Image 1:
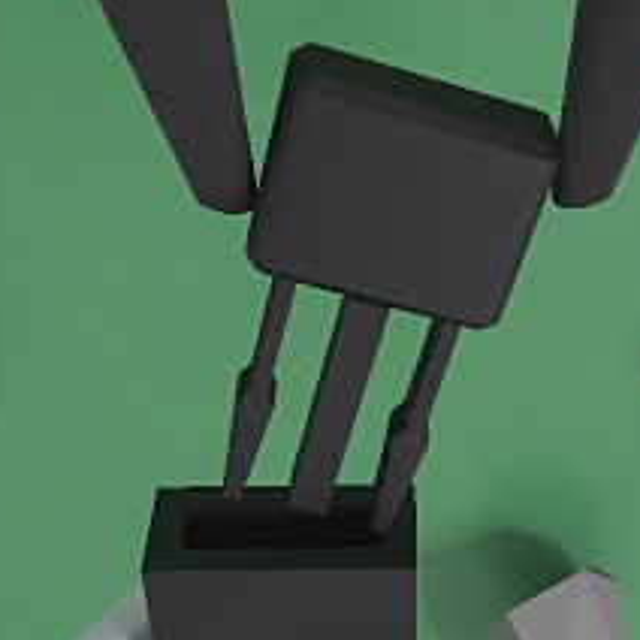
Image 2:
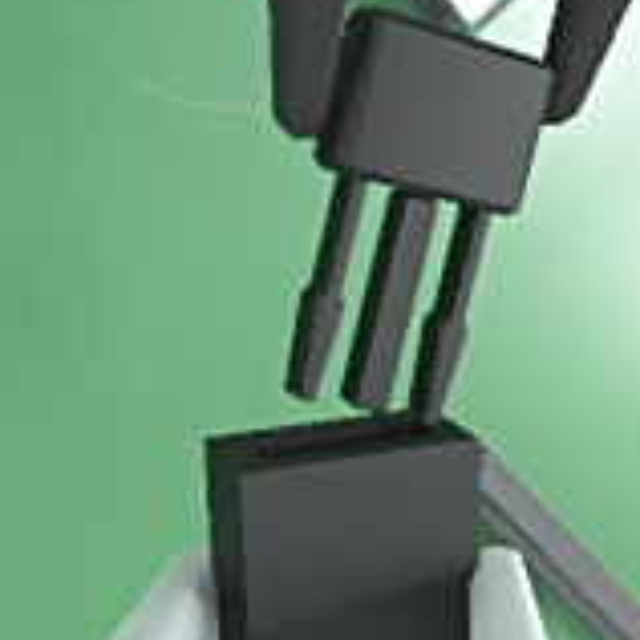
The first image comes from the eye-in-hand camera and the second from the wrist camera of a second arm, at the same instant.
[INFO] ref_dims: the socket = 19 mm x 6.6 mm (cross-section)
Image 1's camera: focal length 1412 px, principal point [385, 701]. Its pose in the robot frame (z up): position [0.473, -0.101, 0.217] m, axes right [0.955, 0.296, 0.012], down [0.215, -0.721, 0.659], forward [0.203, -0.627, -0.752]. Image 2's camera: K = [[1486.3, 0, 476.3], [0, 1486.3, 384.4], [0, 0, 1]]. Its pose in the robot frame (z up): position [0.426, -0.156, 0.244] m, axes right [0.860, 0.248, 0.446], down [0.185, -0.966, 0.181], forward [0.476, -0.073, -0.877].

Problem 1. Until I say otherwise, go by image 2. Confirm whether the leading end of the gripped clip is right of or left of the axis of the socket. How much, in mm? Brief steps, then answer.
Leading end at [361, 406], socket at [341, 437]
Gap along the axis ≈ 2.9 mm
Pushed straight in, it lands at [362, 433]
Its miss has a component of 21.2 px right
Scale that way ≈ 9.74 px/mm
Offset = 21.2 / 9.74 = 2.2 mm
Answer: Right, 2.2 mm
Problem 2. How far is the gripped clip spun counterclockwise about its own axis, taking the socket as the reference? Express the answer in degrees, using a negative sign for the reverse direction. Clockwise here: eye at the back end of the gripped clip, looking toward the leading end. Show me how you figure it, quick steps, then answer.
Across its leading end, its midline runs from [290, 394] to [428, 418]
Matched to the socket, that would run from [290, 394] to [428, 418]
So it's rolled about 0°
Answer: 0
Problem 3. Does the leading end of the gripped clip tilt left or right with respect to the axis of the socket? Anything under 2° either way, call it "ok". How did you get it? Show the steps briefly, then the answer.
Leading end at [361, 406]
30 mm back along its center line: [433, 120]
If it were straight, that would be at [352, 112]
The difference has a component of 81.9 px right
At about 10.12 px/mm, that's 81.9 / 10.12 = 8.1 mm
Its back end leans asin(8.1 / 30) = 16° that way, so its leading end points left
Answer: Left
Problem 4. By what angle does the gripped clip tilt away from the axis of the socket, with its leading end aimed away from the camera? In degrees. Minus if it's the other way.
-7
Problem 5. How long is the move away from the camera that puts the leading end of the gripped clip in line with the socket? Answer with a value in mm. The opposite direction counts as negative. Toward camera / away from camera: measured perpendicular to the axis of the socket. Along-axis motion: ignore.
-1.2
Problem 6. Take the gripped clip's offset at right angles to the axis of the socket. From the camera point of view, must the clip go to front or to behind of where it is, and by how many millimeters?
To front, 1.2 mm
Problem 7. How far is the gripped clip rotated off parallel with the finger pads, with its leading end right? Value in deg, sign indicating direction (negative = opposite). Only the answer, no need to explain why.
-17
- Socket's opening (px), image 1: [282, 526]
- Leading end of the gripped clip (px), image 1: [306, 498]
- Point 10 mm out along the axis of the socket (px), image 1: [274, 437]
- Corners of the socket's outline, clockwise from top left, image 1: [185, 506], [383, 503], [382, 546], [178, 549]
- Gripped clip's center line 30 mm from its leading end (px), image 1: [397, 200]
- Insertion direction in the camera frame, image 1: [0.02, 0.71, 0.71]
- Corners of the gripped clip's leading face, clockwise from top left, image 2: [282, 388], [419, 412], [438, 424], [298, 400]
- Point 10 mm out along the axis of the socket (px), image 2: [337, 343]
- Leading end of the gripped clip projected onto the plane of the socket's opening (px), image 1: [308, 523]
